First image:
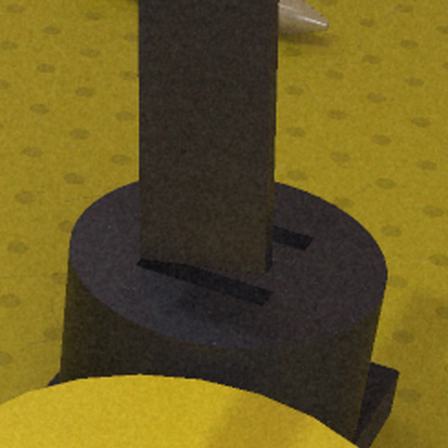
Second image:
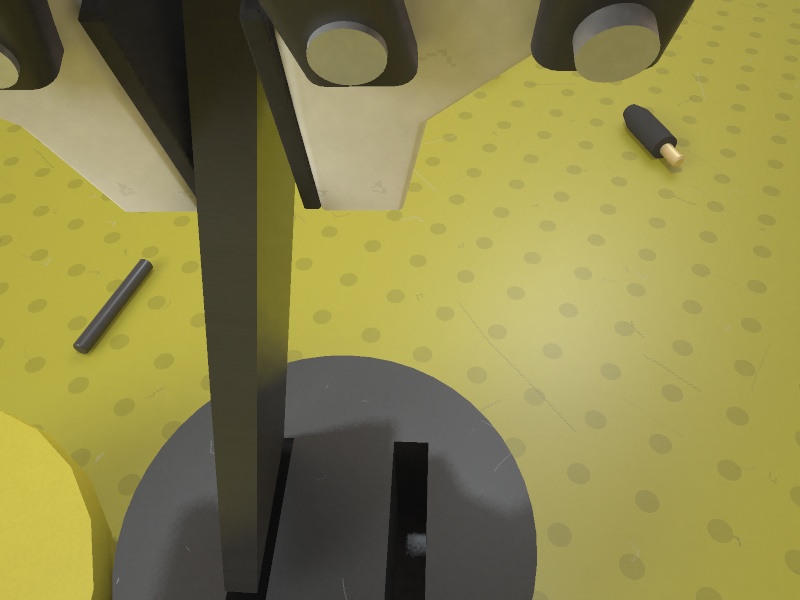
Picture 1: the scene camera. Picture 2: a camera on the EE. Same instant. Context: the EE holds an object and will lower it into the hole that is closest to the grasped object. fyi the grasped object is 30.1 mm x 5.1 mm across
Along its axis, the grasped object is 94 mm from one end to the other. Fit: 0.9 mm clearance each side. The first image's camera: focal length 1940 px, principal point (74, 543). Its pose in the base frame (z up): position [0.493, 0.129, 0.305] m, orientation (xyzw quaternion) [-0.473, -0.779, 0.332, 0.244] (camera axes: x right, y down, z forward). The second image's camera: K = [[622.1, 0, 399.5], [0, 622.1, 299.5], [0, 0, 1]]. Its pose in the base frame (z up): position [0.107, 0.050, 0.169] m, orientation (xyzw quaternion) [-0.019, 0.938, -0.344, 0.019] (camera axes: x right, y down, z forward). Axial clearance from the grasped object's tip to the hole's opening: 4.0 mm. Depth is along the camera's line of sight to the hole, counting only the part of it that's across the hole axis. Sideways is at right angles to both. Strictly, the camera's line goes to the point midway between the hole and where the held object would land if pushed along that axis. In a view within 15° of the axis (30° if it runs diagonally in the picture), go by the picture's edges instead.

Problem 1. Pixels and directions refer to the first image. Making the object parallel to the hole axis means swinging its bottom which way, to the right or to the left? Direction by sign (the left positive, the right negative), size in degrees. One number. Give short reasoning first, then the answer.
Bottom at (205, 263)
50 mm back along its center line: (207, 45)
If it were straight, that would be at (231, 64)
The difference has a component of 26.7 px to the left
At about 4.69 px/mm, that's 26.7 / 4.69 = 5.7 mm
Its rear end leans asin(5.7 / 50) = 7° that way, so its bottom points to the right
Answer: 7
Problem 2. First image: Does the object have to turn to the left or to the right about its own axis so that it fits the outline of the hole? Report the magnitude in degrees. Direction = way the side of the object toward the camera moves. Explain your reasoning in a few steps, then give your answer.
Across its bottom, its midline runs from (143, 255) to (268, 271)
Matched to the hole, that would run from (144, 254) to (267, 272)
So it's rolled about 2° to the right
Answer: 2 deg left
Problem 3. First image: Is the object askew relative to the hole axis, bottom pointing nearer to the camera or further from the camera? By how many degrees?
12 deg nearer
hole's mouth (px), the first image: (204, 278)
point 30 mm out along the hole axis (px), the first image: (219, 164)
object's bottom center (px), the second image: (257, 507)
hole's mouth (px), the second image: (261, 516)
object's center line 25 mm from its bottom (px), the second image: (257, 416)
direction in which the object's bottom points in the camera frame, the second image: [-0.15, 0.76, 0.64]
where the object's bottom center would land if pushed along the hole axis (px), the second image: (261, 515)
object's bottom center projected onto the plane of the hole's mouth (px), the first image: (203, 278)
